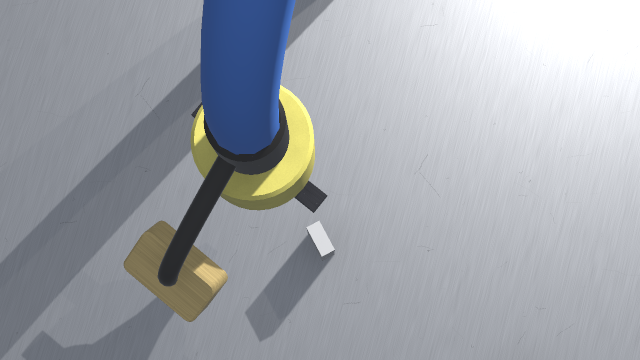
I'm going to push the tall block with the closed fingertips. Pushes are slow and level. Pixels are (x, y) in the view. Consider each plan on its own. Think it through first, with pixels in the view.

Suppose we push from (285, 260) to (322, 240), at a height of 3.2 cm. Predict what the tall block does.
Center of mass: (320, 241)
The push is 3.2 cm up, and the edge of the base is 0.6 cm past the center of mass.
Tipping takes table friction over about 0.2, and most tables have more.
Answer: It starts to tip over.

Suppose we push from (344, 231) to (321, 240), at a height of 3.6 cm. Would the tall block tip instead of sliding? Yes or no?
Center of mass: (320, 241)
The push is 3.6 cm up, and the edge of the base is 0.6 cm past the center of mass.
Tipping takes table friction over about 0.2, and most tables have more.
Answer: Yes
